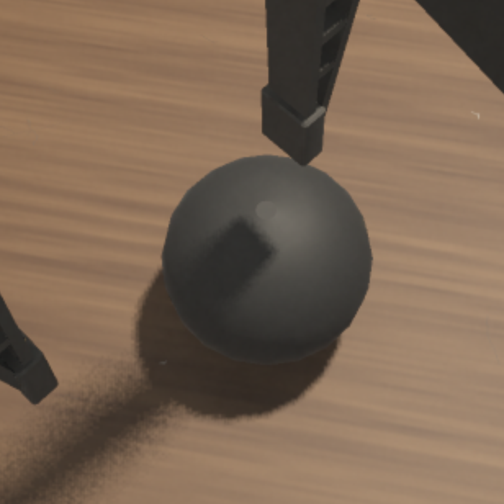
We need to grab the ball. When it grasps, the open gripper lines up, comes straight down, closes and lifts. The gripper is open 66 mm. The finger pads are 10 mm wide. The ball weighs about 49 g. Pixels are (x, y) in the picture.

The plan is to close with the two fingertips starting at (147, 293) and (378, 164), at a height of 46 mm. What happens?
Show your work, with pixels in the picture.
Way in: clear.
The fingers overlap it by 8 mm from their tips.
They meet a corner or a slope.
That's too steep for friction to hold.
Answer: It slips out of the fingers as they lift.
